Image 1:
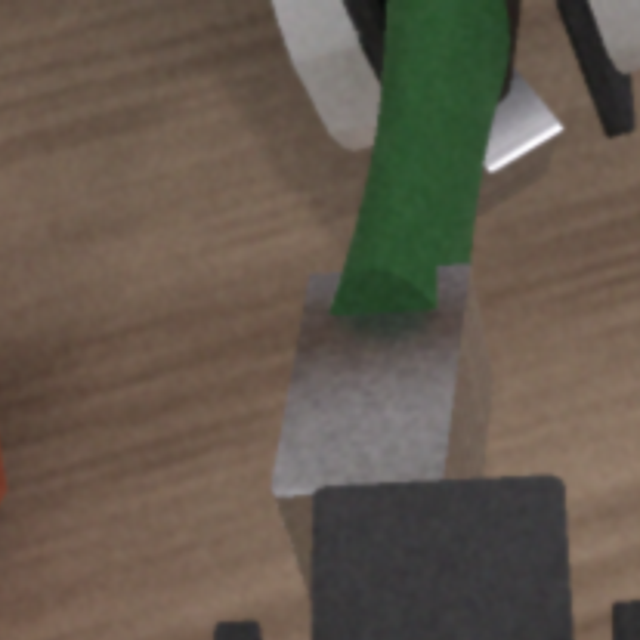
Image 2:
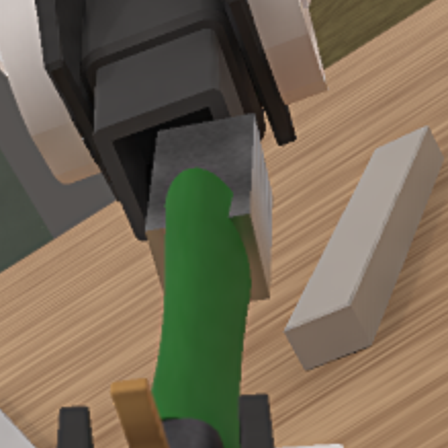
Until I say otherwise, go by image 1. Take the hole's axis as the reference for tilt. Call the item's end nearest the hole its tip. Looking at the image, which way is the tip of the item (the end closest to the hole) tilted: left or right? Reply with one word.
left
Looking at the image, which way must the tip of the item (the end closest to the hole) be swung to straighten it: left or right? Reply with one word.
right
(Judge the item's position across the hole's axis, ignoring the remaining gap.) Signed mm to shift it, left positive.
-3.4 mm
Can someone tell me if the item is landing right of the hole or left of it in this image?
It's landing left of it.
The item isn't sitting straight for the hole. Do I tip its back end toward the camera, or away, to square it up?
Toward
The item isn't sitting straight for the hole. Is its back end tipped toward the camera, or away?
Away
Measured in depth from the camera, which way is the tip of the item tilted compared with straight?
Toward the camera
